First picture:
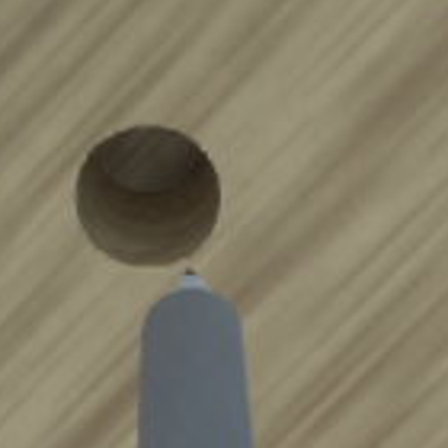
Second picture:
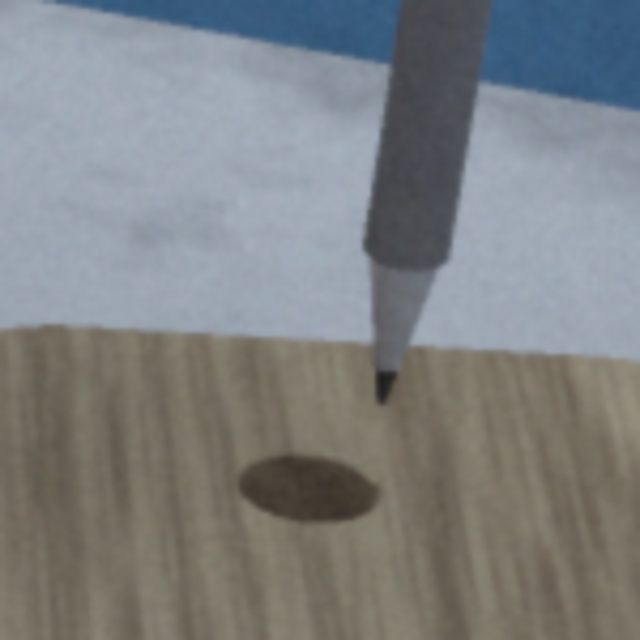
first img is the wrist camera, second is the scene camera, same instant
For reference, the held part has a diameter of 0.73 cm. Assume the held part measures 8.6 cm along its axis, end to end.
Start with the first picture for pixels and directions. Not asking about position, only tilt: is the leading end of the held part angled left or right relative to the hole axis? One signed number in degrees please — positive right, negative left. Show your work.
Leading end at (189, 273)
30 mm back along its center line: (194, 412)
If it were straight, that would be at (193, 394)
The difference has a component of 0.7 px right
At about 15.31 px/mm, that's 0.7 / 15.31 = 0.0 mm
Its rear end leans asin(0.0 / 30) = 0° that way
Answer: 0
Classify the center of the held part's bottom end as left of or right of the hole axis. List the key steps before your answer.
Leading end at (189, 273), hole at (147, 197)
Gap along the axis ≈ 8.9 mm
Pushed straight in, it lands at (189, 245)
Its miss has a component of 41.4 px right
Scale that way ≈ 12.21 px/mm
Offset = 41.4 / 12.21 = 3.4 mm
Answer: right
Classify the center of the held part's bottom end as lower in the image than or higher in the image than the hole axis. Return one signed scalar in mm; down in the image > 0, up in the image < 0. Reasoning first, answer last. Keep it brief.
Leading end at (189, 273), hole at (147, 197)
Gap along the axis ≈ 8.9 mm
Pushed straight in, it lands at (189, 245)
Its miss has a component of 47.1 px down in the image
Scale that way ≈ 11.85 px/mm
Offset = 47.1 / 11.85 = 4.0 mm
Answer: 4.0
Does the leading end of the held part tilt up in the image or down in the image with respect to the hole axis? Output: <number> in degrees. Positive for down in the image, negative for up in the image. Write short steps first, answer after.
Leading end at (189, 273)
30 mm back along its center line: (194, 412)
If it were straight, that would be at (193, 394)
The difference has a component of 17.8 px down in the image
At about 14.55 px/mm, that's 17.8 / 14.55 = 1.2 mm
Its rear end leans asin(1.2 / 30) = 2° that way, so its leading end points up in the image
Answer: -2
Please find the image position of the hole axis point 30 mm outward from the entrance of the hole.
(143, 298)
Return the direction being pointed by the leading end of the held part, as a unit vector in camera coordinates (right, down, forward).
[0.00, -0.28, 0.96]
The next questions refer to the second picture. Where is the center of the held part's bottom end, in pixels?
(381, 403)
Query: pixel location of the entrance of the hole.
(308, 487)
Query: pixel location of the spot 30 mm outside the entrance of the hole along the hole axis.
(345, 175)
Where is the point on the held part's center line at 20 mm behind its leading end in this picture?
(414, 197)
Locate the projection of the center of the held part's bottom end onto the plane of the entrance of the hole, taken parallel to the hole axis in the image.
(369, 494)
